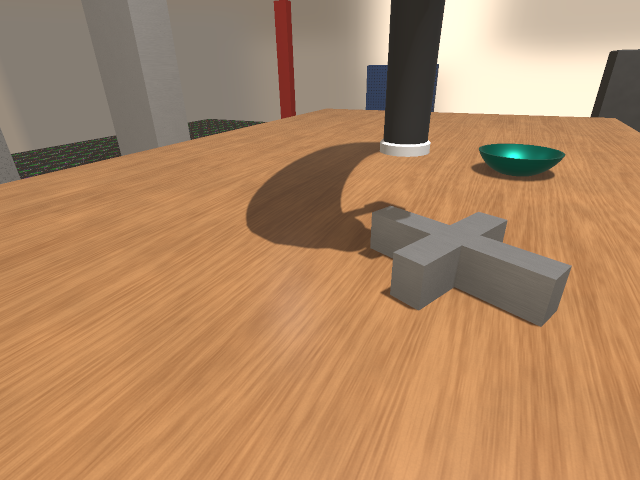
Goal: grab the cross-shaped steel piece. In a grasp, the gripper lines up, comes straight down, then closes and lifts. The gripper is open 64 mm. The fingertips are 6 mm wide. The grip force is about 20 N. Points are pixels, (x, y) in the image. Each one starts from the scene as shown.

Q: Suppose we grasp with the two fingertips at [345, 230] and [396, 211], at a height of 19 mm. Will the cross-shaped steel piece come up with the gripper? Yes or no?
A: No

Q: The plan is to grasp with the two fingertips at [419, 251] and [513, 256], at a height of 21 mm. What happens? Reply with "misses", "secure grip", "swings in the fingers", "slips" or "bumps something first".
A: secure grip

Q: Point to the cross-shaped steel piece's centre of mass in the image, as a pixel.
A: [452, 255]

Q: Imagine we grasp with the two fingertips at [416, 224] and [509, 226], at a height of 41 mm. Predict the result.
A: The fingers miss it, and close on air.

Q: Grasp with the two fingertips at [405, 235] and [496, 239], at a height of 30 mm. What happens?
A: It's held firmly, and lifts cleanly.

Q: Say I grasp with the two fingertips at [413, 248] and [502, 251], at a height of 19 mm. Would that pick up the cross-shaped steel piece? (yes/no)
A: yes

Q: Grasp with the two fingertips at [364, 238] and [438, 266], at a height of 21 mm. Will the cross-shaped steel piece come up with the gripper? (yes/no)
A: no

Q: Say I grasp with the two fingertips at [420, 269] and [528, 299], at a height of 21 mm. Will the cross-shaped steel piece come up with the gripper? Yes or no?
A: No
